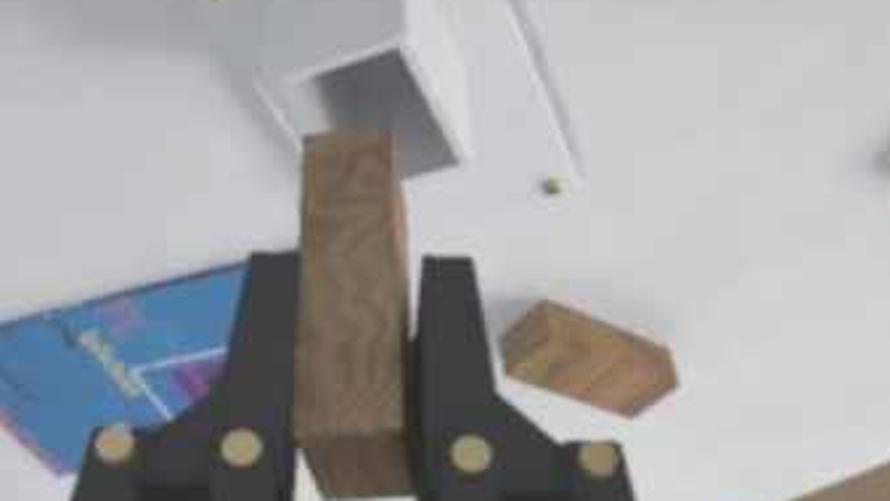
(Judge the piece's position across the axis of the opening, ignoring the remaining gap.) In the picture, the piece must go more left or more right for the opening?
More right
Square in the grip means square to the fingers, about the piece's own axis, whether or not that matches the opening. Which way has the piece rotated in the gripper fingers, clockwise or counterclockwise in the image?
Counterclockwise
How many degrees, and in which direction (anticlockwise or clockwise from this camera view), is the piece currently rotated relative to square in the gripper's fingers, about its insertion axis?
9°, anticlockwise
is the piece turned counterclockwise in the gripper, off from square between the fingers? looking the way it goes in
yes
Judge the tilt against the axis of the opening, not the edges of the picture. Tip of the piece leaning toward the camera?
Yes
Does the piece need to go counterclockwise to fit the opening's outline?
Yes
